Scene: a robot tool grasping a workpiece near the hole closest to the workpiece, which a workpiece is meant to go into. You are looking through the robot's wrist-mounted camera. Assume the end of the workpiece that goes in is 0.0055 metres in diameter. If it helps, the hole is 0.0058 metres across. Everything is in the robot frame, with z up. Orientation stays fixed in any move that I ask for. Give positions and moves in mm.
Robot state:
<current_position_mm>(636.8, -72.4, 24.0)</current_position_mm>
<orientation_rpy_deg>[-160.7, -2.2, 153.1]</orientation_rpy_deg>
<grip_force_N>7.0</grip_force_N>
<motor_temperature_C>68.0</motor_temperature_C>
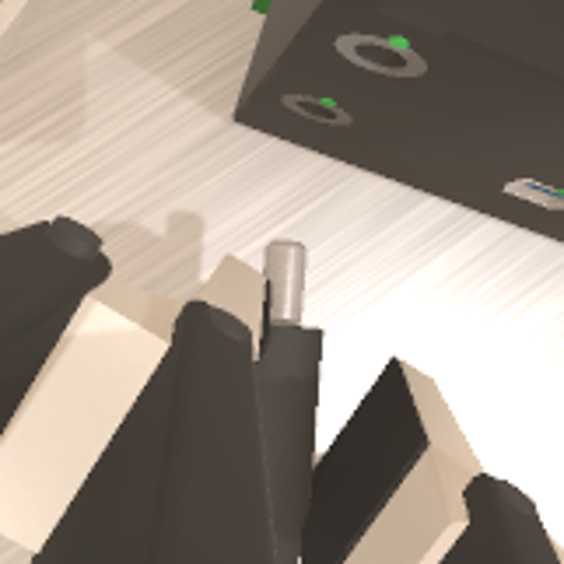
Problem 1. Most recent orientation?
[-160.7, -2.2, 153.1]
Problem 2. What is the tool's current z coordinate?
24.0 mm
